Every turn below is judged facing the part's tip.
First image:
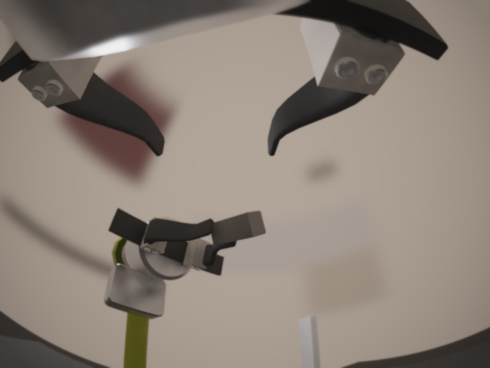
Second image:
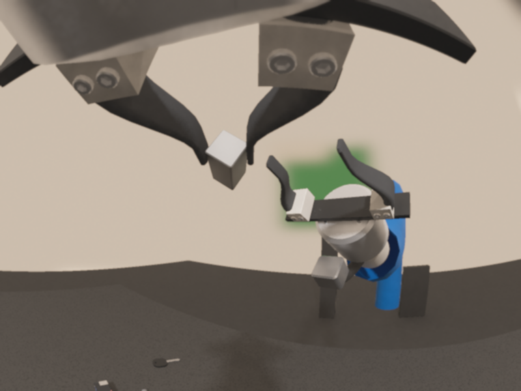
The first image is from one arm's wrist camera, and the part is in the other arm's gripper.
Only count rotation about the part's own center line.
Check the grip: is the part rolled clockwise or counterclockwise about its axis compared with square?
Counterclockwise

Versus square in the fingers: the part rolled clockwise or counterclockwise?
Counterclockwise
